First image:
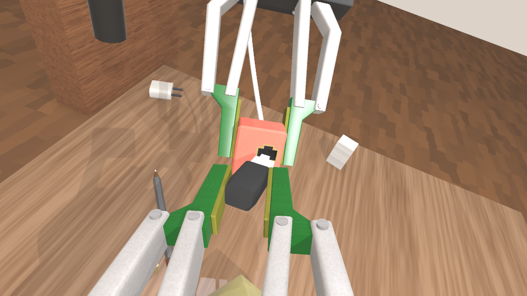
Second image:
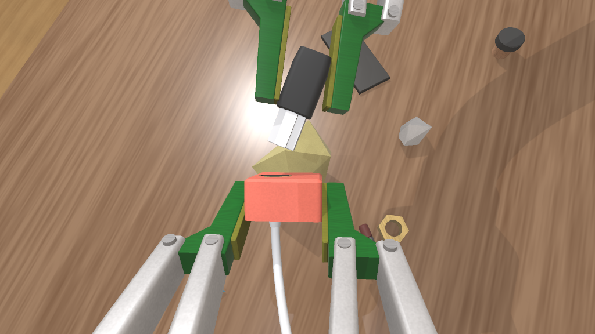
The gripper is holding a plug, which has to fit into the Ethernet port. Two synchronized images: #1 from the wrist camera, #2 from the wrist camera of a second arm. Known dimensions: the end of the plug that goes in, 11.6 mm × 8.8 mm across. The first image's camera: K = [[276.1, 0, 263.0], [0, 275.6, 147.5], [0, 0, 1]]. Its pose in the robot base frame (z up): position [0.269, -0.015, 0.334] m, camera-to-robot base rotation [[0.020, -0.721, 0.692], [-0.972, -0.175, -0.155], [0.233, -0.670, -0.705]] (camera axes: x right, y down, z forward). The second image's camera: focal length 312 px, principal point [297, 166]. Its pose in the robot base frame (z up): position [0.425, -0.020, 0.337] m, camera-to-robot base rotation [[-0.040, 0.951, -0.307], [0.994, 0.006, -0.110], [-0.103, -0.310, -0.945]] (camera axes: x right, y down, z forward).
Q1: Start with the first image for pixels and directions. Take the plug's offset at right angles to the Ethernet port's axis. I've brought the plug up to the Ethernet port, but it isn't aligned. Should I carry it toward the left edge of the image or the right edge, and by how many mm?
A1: The right edge, 2 mm
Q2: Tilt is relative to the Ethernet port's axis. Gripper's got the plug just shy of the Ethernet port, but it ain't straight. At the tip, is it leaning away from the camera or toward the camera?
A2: Away
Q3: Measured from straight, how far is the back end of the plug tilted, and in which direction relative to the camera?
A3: 8.4°, toward the camera
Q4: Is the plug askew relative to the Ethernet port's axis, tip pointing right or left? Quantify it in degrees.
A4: 19.6° right
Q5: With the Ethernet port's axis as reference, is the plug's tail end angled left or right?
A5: left
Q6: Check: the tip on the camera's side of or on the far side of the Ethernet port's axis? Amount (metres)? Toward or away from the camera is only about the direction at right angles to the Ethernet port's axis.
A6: 0.001 m to the camera's side
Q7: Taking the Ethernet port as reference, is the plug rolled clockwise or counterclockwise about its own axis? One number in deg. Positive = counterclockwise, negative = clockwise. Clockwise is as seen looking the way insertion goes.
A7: -0.3
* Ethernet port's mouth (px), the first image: [267, 154]
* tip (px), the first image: [264, 163]
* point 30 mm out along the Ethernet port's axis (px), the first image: [271, 179]
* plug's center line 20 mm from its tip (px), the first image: [253, 177]
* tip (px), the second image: [281, 146]
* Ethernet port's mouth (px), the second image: [275, 175]
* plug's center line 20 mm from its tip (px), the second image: [297, 102]
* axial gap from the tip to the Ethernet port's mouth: 0.013 m
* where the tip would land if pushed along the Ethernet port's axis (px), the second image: [281, 175]
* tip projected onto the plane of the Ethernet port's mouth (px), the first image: [262, 153]
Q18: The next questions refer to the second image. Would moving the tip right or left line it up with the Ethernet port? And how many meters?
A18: 0.003 m left
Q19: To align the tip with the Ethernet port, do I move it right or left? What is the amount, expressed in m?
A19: 0.003 m left
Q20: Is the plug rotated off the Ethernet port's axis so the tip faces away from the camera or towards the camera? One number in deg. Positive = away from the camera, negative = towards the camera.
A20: 4.4
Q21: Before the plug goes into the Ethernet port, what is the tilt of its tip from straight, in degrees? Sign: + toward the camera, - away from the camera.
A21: -4.4°
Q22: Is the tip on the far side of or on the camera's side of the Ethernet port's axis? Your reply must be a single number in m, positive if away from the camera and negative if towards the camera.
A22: -0.001
